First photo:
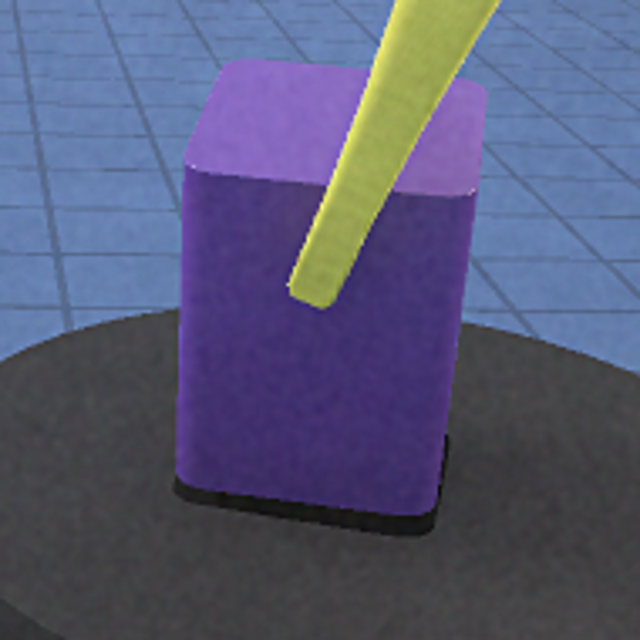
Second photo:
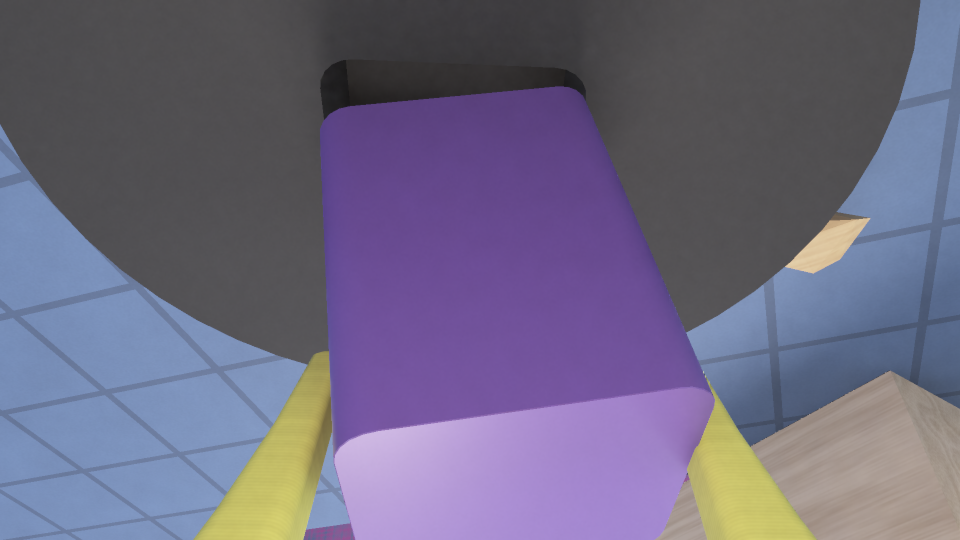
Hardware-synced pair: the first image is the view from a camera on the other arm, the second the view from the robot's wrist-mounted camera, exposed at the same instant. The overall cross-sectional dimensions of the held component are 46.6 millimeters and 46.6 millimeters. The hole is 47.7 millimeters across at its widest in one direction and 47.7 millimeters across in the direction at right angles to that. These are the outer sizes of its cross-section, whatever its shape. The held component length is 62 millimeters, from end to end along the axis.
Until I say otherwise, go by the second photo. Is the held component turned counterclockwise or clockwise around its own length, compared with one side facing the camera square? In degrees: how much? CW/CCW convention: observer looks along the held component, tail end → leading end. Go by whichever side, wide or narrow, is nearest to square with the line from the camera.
Clockwise, 8 deg
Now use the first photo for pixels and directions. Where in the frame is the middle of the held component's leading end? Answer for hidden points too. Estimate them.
(316, 427)
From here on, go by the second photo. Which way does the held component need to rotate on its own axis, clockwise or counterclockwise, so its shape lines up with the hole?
Clockwise
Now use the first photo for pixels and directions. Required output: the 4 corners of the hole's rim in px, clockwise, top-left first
(219, 393), (452, 428), (431, 543), (165, 499)
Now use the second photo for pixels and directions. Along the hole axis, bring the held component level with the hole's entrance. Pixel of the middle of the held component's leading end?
(458, 172)
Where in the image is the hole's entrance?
(451, 169)
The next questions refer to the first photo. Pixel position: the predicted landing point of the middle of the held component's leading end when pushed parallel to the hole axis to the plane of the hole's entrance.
(312, 464)
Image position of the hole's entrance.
(316, 462)
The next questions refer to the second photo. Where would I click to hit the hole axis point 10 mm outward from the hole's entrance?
(450, 204)
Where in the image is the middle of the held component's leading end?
(457, 199)
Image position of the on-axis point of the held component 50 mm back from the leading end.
(506, 426)
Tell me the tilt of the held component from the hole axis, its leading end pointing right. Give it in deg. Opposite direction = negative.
-10
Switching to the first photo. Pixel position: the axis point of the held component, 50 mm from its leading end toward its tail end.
(336, 187)
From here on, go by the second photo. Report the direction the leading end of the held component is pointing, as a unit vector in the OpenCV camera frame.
[-0.16, -0.73, 0.67]
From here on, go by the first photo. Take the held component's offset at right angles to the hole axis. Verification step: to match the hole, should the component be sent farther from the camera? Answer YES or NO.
YES
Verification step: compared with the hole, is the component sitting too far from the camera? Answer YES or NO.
NO
